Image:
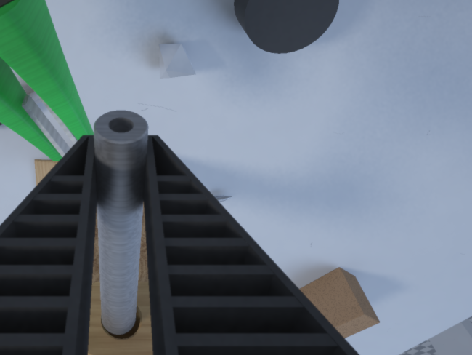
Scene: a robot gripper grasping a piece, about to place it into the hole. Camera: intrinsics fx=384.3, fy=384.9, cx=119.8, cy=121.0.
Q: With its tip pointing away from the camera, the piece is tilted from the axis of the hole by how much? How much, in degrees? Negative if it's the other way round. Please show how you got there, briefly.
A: Tip at [118, 316]
50 mm back along its center line: [119, 227]
If it were straight, that would be at [118, 225]
The difference has a component of 2.8 px closer to the camera
At about 2.88 px/mm, that's 2.8 / 2.88 = 1.0 mm
Its tail end leans asin(1.0 / 50) = 1° that way, so its tip points farther from the camera
Final answer: 1
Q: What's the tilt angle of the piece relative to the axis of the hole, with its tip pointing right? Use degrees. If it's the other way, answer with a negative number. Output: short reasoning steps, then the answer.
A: Tip at [118, 316]
50 mm back along its center line: [119, 227]
If it were straight, that would be at [118, 225]
The difference has a component of 1.3 px right
At about 3.57 px/mm, that's 1.3 / 3.57 = 0.4 mm
Its tail end leans asin(0.4 / 50) = 0° that way
Final answer: 0
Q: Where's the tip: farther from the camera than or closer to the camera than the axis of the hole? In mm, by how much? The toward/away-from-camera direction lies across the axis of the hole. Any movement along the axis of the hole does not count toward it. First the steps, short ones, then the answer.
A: Tip at [118, 316], hole at [121, 318]
Gap along the axis ≈ 0.3 mm
Pushed straight in, it lands at [118, 317]
Its miss has a component of 1.2 px farther from the camera
Scale that way ≈ 2.8 px/mm
Offset = 1.2 / 2.8 = 0.4 mm
Final answer: farther, 0.4 mm
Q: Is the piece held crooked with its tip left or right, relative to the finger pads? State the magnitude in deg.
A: left, 1°
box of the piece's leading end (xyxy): [101, 300, 135, 334]
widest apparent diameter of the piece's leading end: 34 px
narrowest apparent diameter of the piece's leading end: 34 px
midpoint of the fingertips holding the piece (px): [120, 161]
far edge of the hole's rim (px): [121, 300]
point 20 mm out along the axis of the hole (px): [121, 286]
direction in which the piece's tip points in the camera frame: [-0.01, 0.80, 0.60]
